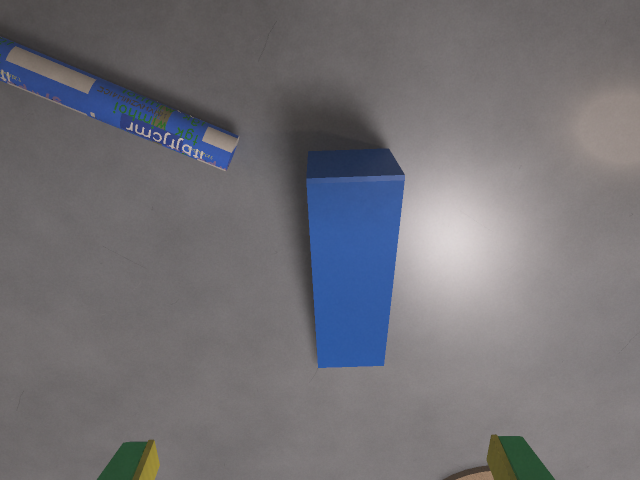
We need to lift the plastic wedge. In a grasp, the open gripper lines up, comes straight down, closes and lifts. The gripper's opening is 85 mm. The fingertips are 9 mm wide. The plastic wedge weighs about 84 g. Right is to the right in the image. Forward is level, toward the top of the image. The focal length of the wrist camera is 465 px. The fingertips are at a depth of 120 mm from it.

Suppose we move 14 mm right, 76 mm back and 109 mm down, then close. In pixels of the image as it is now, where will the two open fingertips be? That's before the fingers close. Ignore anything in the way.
[267, 386] and [425, 383]

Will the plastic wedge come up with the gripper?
No

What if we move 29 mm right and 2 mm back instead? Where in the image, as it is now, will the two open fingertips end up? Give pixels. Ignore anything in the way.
[270, 455] and [598, 450]

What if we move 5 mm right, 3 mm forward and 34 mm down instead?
[205, 357] and [470, 353]
